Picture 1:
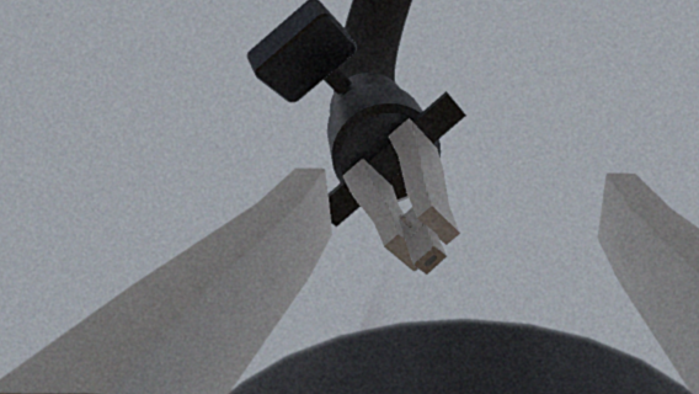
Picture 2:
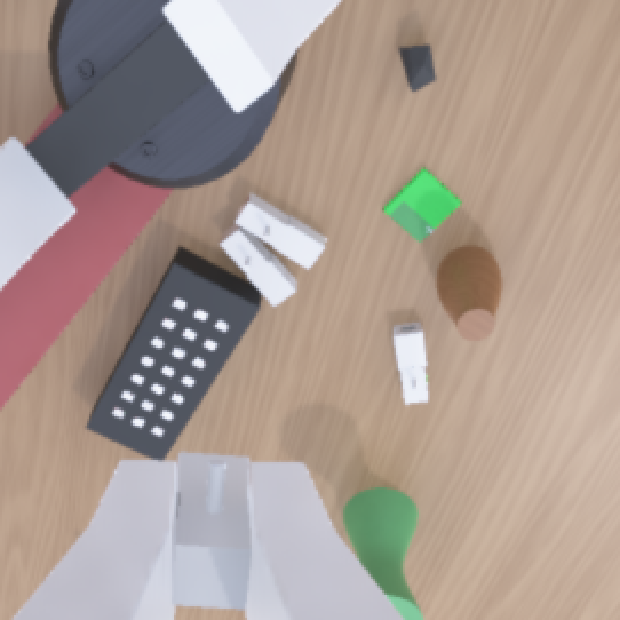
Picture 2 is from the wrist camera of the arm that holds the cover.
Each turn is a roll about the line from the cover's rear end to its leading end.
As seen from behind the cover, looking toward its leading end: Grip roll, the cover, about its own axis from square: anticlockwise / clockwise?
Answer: Clockwise
